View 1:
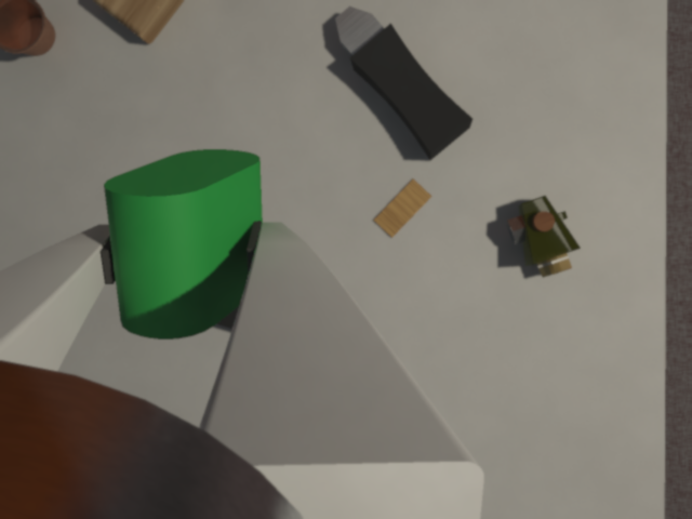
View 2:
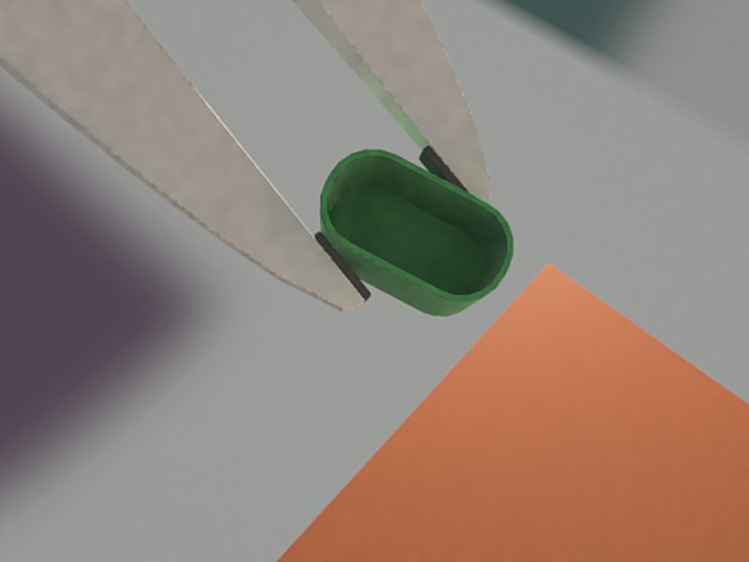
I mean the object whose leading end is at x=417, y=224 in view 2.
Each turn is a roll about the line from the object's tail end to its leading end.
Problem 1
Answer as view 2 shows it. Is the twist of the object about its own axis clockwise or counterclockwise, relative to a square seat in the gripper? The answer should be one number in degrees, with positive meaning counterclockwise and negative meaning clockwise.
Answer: +23
